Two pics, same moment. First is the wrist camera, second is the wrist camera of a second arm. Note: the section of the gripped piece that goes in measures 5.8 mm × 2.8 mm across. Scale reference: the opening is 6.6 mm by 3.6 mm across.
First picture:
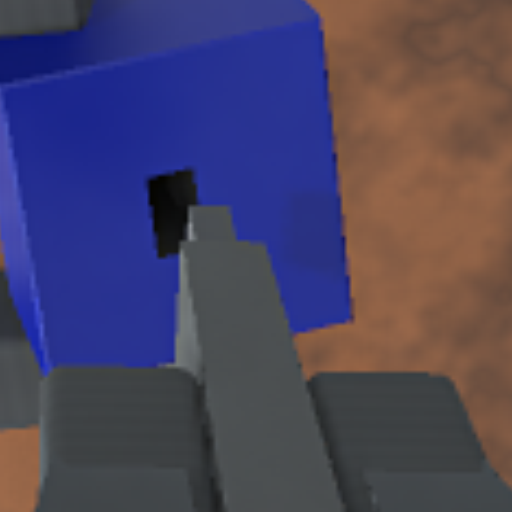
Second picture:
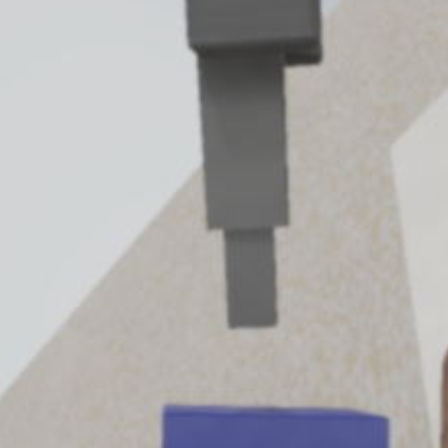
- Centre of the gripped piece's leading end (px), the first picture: (205, 244)
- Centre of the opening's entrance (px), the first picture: (175, 213)
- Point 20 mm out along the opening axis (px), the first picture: (249, 332)
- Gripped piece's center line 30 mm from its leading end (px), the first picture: (244, 435)
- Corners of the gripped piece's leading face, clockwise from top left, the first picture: (187, 203), (228, 204), (223, 283), (183, 282)
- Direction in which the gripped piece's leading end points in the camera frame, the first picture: [-0.05, -0.34, 0.94]
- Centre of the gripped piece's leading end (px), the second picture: (253, 326)
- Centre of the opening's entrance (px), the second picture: (267, 410)
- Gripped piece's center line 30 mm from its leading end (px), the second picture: (241, 68)
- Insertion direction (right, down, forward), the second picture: [-0.02, 1.00, -0.02]
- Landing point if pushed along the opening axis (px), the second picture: (251, 409)
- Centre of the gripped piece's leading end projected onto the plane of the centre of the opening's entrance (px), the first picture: (171, 189)
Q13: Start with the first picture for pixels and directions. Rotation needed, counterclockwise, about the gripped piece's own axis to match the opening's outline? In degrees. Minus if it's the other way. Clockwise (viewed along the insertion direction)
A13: +11
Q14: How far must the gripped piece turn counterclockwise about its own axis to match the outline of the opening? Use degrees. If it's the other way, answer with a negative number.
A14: +11
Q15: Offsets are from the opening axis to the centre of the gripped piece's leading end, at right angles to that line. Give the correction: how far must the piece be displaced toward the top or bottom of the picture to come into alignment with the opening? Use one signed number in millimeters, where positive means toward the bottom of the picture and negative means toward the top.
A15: +1.9 mm
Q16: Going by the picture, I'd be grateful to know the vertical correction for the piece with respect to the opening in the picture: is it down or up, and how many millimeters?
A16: Down, 1.9 mm
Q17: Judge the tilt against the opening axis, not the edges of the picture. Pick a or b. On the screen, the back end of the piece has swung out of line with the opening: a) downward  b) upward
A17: b
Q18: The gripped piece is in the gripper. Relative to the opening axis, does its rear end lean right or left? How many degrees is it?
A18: Left, 10 degrees
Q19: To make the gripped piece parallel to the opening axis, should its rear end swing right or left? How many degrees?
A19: Right, 10 degrees
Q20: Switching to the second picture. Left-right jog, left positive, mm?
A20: -1.9 mm
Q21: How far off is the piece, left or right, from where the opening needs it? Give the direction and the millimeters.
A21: 1.9 mm left
